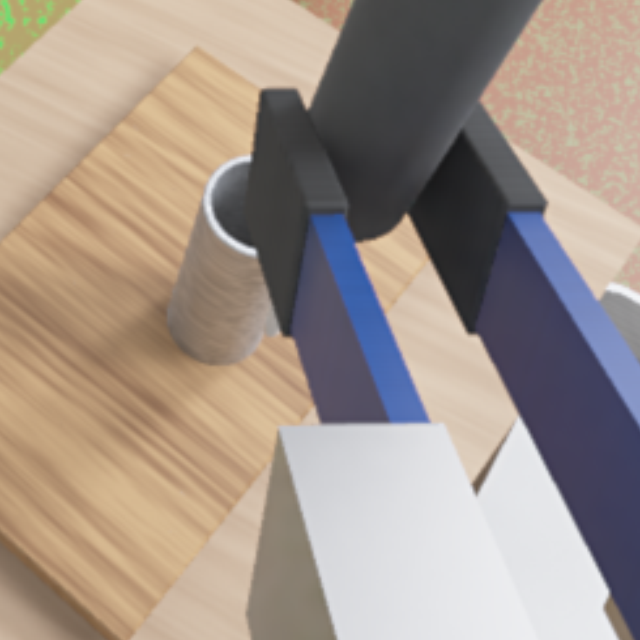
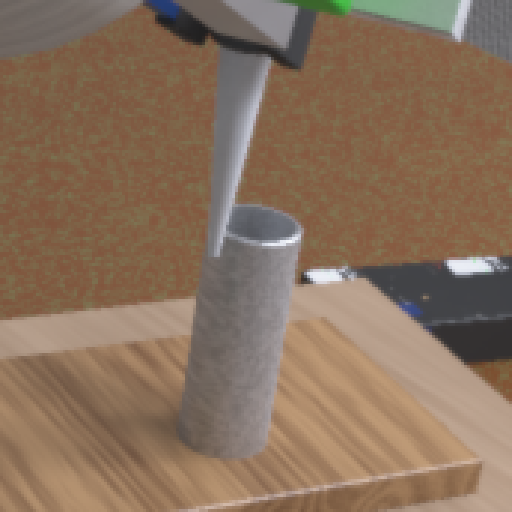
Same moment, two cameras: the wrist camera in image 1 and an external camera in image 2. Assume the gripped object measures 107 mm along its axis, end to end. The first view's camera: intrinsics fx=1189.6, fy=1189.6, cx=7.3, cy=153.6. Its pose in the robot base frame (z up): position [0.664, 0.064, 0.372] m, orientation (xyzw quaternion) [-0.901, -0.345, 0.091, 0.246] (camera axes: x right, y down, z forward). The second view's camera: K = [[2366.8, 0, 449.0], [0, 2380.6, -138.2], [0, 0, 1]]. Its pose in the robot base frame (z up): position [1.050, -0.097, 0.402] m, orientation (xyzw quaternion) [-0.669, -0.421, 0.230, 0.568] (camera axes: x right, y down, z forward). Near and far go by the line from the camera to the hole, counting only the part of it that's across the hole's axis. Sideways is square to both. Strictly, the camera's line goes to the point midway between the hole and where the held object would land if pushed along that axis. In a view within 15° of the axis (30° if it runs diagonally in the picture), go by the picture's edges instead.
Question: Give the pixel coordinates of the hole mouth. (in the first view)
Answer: (262, 204)

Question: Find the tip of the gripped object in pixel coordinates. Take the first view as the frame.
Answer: (270, 330)

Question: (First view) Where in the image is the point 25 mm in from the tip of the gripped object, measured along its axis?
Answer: (303, 266)

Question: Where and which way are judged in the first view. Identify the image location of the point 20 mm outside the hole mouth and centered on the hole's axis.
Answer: (285, 146)

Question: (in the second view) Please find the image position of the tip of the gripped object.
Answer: (213, 255)

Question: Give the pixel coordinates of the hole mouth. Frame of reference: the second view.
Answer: (256, 222)

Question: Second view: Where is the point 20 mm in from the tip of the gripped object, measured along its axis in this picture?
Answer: (226, 169)

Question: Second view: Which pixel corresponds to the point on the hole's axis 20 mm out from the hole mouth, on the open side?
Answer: (269, 140)

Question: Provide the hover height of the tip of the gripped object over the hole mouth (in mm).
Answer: 1

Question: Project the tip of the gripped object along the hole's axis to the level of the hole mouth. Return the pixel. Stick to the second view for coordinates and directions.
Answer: (212, 260)

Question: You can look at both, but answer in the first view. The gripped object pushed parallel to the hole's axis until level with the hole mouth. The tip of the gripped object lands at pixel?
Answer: (269, 332)

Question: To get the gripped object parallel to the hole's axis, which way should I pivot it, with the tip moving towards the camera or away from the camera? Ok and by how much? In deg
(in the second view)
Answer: 0.0°

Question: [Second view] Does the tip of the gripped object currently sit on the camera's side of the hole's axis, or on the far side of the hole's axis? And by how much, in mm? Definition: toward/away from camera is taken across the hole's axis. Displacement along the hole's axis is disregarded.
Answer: 23 mm to the camera's side

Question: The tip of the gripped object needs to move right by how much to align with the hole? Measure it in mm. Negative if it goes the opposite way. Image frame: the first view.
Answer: -10

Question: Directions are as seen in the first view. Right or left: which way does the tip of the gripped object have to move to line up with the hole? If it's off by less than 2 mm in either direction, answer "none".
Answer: left
